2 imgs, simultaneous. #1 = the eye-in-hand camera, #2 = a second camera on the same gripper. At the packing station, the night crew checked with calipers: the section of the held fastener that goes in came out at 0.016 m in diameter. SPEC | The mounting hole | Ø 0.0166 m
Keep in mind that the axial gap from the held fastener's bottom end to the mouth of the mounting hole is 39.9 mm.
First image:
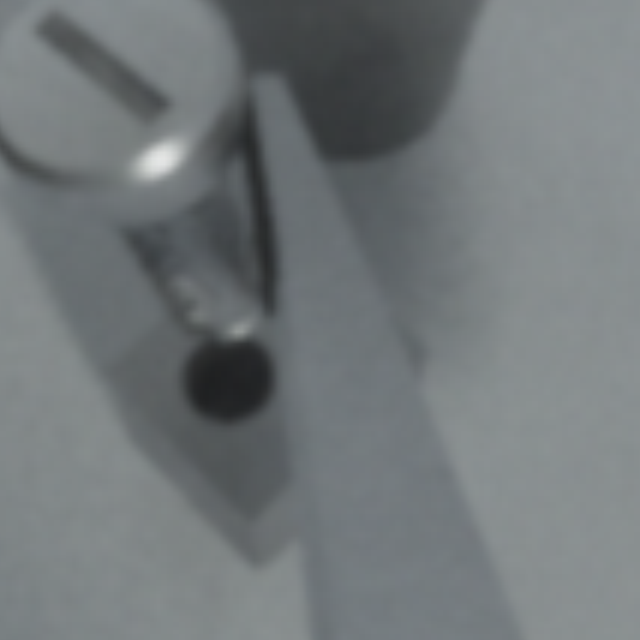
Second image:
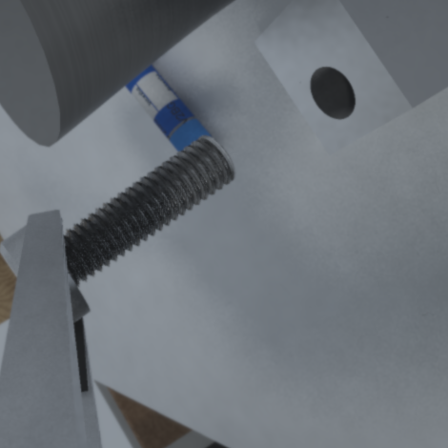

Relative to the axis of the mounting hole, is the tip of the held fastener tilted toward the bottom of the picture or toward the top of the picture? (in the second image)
Up
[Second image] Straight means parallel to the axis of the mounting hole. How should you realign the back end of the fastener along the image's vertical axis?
Tilt it up
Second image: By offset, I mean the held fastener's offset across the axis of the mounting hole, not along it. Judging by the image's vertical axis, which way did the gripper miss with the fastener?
Up
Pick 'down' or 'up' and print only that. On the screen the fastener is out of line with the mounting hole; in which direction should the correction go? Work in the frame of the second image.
down
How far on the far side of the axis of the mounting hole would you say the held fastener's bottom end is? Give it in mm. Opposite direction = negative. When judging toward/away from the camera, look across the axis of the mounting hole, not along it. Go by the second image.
0
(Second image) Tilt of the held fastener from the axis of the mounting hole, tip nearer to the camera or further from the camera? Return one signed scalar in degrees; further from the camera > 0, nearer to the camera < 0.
-8
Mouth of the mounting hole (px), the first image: x=228, y=377
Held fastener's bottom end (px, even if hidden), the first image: x=217, y=294
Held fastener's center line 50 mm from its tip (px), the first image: x=135, y=132
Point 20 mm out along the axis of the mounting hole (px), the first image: x=222, y=340
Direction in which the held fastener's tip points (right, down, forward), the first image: [0.33, 0.49, 0.81]
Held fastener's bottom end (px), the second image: x=218, y=157
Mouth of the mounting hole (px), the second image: x=332, y=93
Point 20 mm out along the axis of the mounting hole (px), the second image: x=276, y=126
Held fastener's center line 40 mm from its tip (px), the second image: x=101, y=237
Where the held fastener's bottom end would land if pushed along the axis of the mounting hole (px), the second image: x=330, y=91
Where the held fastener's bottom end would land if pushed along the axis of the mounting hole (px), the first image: x=231, y=373
